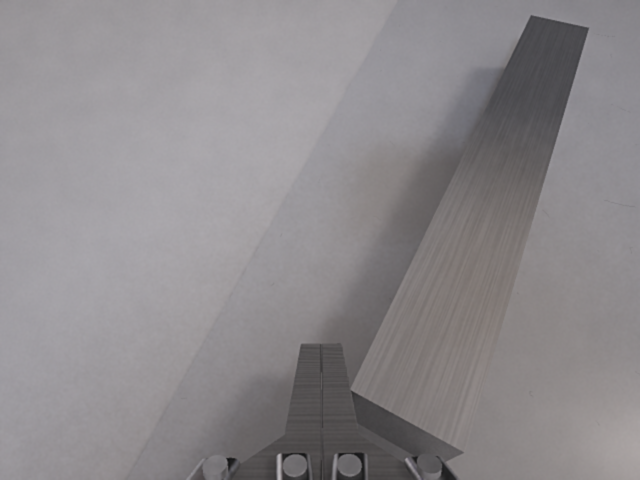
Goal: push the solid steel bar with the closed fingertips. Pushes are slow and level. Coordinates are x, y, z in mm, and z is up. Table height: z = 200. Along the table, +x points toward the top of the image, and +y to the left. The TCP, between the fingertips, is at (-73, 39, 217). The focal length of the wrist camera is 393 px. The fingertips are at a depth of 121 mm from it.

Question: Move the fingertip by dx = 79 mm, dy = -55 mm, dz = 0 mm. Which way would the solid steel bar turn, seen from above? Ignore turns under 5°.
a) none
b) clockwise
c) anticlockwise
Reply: a

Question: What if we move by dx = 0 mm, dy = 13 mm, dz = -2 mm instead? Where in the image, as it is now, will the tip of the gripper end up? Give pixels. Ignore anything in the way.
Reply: (280, 369)
